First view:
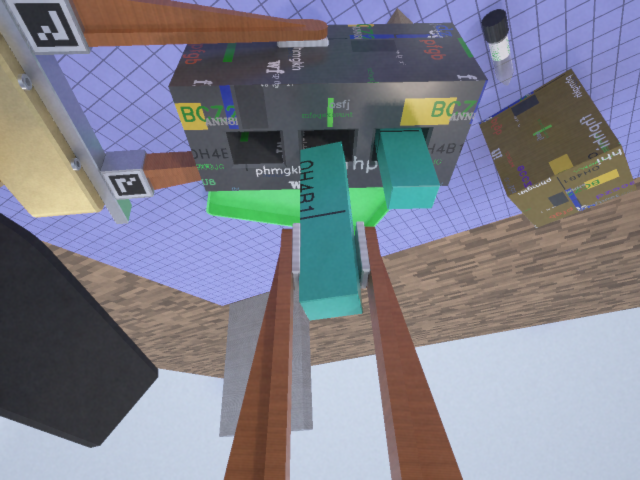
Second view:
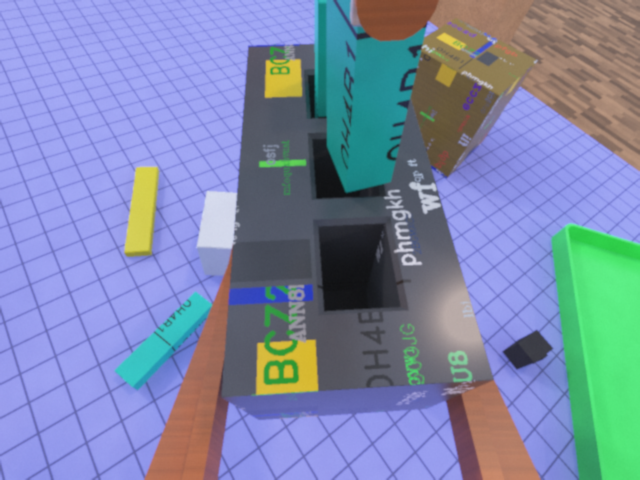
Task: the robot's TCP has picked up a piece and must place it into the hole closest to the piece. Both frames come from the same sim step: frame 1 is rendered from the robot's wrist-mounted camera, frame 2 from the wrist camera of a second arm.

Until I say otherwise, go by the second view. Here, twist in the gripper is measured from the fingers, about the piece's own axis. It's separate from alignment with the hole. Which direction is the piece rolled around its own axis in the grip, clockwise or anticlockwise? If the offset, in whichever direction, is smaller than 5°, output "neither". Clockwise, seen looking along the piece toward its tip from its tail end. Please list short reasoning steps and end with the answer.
Across its tip, its midline runs from (336, 168) to (378, 159)
Square in the fingers, that would run from (335, 165) to (380, 162)
So it's rolled about 12° anticlockwise
Final answer: Anticlockwise

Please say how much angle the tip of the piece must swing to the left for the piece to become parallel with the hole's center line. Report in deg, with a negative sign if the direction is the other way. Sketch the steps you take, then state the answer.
Tip at (357, 164)
20 mm back along its center line: (365, 89)
If it were straight, that would be at (367, 89)
The difference has a component of 2.6 px to the left
At about 5.32 px/mm, that's 2.6 / 5.32 = 0.5 mm
Its tail end leans asin(0.5 / 20) = 1° that way, so its tip points to the right
Final answer: 1

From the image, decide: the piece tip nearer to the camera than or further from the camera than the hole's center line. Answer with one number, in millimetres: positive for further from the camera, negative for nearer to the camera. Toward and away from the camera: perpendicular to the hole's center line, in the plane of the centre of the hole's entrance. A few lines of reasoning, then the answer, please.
The second view: tip at (357, 164), hole at (344, 162)
The first view: tip at (323, 156), hole at (327, 148)
Let g be the gap along the axis, d the offset away from the second view's camera, and s the offset to the right in the second view
s ≈ 3.1 mm
In the second view it looks 0.0 mm out along the axis: 0.69 g + 0.72 d - 0.02 s = 0.0
In the first view it looks -1.7 mm across the axis (right is positive): 0.97 d - 0.25 s = -1.7
Solving: g = 1.1 mm, d = -1.0 mm
Final answer: -1.0

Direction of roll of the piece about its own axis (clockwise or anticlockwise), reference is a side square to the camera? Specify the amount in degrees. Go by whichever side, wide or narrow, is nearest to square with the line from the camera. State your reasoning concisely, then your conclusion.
Across its tip, its midline runs from (336, 168) to (378, 159)
Square to the camera, that would run from (335, 162) to (380, 165)
So it's rolled about 23° anticlockwise
Final answer: Anticlockwise, 23°

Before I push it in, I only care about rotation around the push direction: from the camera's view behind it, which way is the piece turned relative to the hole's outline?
Counterclockwise
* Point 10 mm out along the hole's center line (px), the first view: (329, 166)
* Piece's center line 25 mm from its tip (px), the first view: (326, 203)
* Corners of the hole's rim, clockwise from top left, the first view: (300, 132), (355, 131), (352, 163), (302, 164)
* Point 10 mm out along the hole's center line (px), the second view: (347, 130)
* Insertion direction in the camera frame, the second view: [-0.01, 0.52, 0.86]
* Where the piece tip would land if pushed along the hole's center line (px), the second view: (357, 167)
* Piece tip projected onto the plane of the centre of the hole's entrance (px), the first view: (323, 154)

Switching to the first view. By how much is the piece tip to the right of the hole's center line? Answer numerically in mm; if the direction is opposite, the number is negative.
-1.7

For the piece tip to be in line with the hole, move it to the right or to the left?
Right
